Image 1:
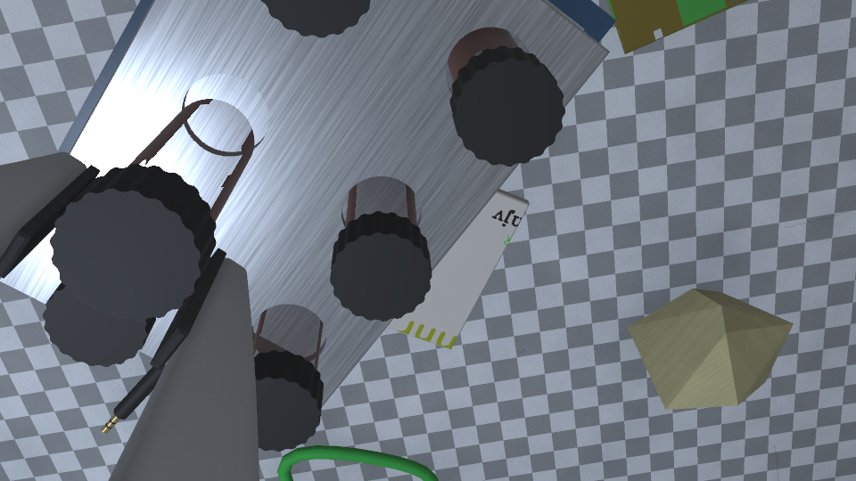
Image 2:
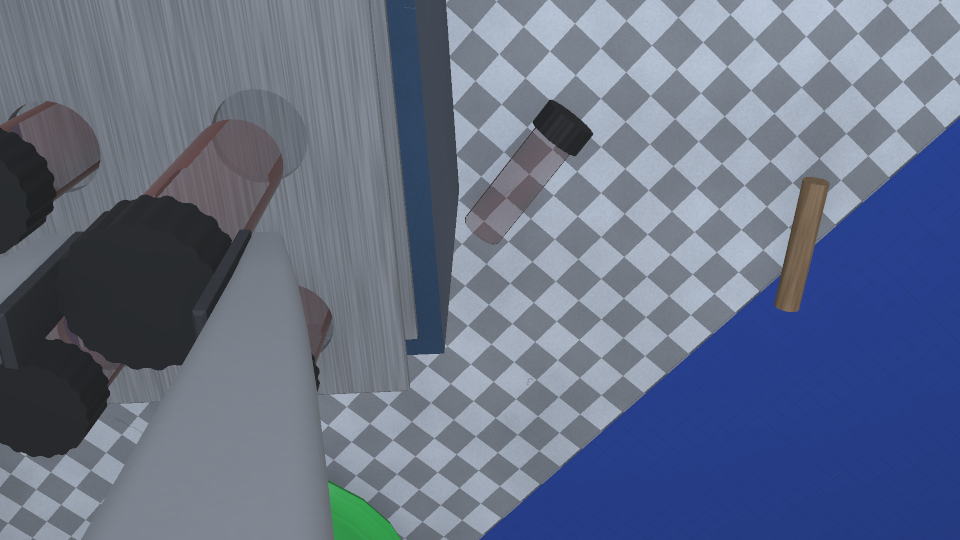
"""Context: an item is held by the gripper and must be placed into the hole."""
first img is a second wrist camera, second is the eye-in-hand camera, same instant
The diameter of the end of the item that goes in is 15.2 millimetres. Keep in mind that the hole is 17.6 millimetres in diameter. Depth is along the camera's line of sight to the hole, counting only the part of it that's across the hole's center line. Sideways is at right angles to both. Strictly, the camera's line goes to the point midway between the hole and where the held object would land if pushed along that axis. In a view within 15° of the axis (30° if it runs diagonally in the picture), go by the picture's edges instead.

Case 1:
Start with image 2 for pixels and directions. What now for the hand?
Swing the item's back end 2° left, pivoting on its leading end. Then guide it straight in.
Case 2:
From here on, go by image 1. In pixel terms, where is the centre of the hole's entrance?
(225, 116)
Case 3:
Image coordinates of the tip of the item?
(214, 137)
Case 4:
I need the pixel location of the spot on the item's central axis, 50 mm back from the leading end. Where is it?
(131, 251)
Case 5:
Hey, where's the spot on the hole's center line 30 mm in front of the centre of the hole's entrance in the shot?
(193, 169)
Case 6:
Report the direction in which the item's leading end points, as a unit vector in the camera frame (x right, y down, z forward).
[-0.03, -0.42, 0.91]
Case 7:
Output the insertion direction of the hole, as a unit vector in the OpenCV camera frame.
[-0.05, -0.45, 0.89]
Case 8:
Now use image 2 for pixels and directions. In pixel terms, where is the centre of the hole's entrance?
(259, 136)
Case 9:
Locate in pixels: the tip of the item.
(239, 161)
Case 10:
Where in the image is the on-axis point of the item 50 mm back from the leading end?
(144, 292)
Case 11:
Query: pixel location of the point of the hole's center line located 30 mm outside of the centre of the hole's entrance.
(212, 190)
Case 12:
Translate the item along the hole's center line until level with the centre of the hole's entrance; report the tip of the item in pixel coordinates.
(258, 139)
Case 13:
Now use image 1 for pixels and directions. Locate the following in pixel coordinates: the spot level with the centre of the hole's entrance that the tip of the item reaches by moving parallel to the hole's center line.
(227, 115)
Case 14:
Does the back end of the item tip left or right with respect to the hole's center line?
Left
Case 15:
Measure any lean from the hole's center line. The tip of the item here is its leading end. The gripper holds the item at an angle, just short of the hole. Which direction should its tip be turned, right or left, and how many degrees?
Left, 2 degrees
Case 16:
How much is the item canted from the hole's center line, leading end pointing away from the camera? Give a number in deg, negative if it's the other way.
1
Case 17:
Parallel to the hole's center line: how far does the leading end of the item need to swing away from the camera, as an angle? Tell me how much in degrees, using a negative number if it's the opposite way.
-1
